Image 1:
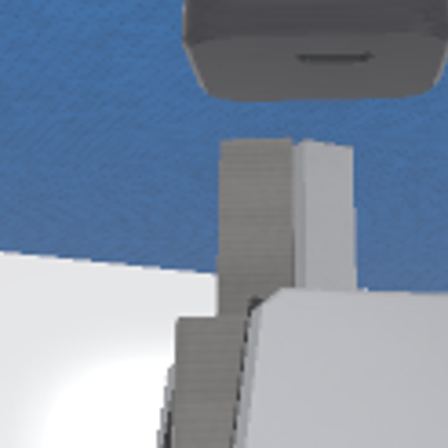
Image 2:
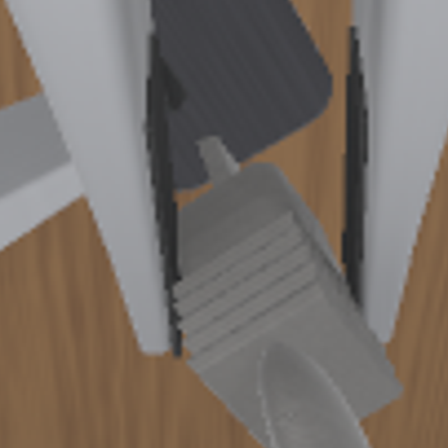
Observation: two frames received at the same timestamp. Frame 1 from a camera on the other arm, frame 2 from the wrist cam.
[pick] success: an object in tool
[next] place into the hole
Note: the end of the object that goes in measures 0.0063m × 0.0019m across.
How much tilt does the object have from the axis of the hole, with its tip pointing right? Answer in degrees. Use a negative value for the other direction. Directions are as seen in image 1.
0

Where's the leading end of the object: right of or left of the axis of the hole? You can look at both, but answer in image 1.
left

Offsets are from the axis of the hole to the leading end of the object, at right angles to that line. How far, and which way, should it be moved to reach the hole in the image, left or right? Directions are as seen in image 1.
7 mm right

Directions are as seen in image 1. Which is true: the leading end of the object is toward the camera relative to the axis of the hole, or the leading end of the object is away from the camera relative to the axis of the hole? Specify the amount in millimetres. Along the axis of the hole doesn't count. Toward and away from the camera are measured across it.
away, 1 mm

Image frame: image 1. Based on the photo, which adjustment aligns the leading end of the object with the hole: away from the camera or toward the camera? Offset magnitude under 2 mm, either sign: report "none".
none
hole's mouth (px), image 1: (334, 58)
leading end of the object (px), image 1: (257, 140)
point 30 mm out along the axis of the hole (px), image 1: (345, 443)
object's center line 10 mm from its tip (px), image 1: (256, 262)
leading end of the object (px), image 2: (221, 157)
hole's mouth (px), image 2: (165, 83)
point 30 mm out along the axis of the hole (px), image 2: (214, 237)
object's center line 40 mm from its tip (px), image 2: (309, 406)
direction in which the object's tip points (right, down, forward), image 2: [-0.21, -0.59, 0.78]
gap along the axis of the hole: 7 mm
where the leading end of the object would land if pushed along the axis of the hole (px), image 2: (210, 126)
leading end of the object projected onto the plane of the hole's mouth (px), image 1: (257, 64)

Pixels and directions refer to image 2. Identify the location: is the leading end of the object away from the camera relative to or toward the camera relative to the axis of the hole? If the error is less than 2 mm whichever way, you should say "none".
away

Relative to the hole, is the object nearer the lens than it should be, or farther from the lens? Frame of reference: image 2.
Farther
